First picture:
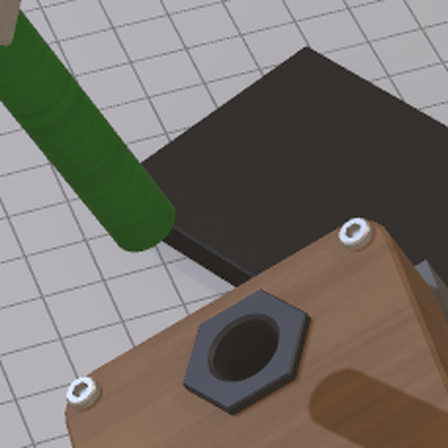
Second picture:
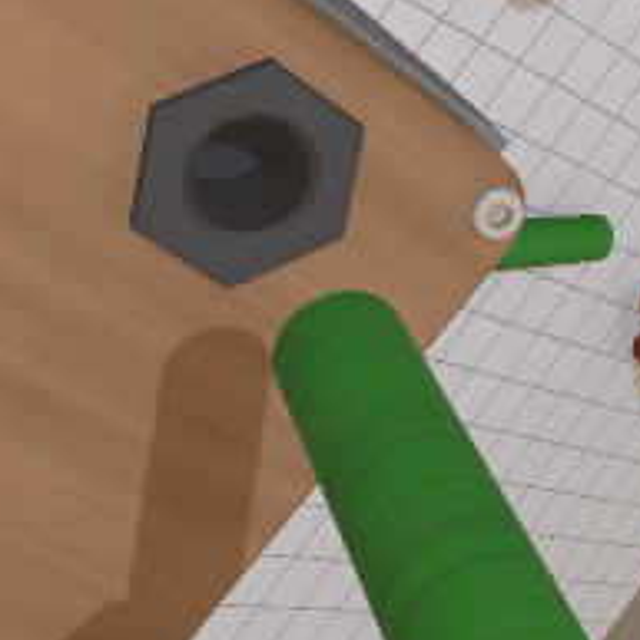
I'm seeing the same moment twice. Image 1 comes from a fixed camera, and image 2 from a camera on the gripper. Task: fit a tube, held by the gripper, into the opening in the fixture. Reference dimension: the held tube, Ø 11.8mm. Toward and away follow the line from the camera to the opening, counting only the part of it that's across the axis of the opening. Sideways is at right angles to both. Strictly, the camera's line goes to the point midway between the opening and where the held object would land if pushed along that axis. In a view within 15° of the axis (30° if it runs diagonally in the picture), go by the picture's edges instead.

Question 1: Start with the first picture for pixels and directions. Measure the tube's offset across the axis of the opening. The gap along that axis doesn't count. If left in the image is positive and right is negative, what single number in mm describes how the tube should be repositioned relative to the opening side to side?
+1.1 mm
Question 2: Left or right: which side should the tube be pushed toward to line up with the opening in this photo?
left
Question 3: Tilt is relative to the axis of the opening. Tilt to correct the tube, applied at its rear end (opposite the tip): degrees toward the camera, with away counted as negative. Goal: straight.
-3°
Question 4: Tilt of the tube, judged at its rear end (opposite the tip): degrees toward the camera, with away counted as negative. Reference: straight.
3°
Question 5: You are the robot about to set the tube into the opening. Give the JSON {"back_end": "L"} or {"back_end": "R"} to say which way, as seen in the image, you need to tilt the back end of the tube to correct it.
{"back_end": "L"}
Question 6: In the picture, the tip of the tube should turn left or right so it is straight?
right
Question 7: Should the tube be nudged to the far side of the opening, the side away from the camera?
Yes
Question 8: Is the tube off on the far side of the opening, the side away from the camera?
No
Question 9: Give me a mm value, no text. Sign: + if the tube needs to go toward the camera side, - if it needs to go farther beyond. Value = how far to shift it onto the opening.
-1.7
